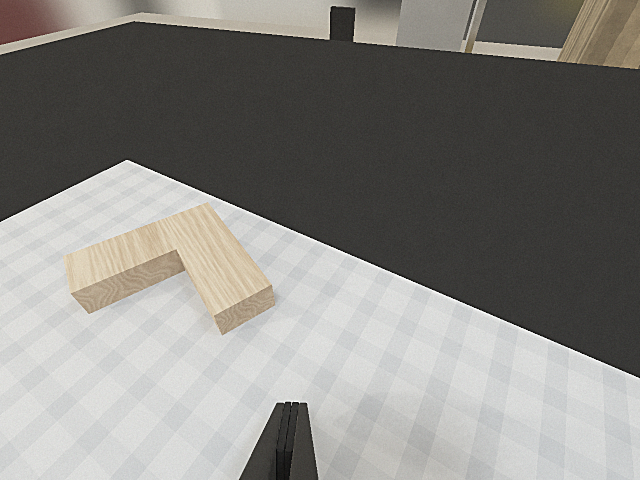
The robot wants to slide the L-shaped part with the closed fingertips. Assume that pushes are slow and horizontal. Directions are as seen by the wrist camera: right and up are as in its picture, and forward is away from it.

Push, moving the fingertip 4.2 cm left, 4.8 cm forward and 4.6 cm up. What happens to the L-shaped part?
It slides, and turns counterclockwise by about 5° (seen from above).

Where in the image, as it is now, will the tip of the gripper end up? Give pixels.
[218, 275]

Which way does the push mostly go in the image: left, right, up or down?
up

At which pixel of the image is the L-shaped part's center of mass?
[181, 261]
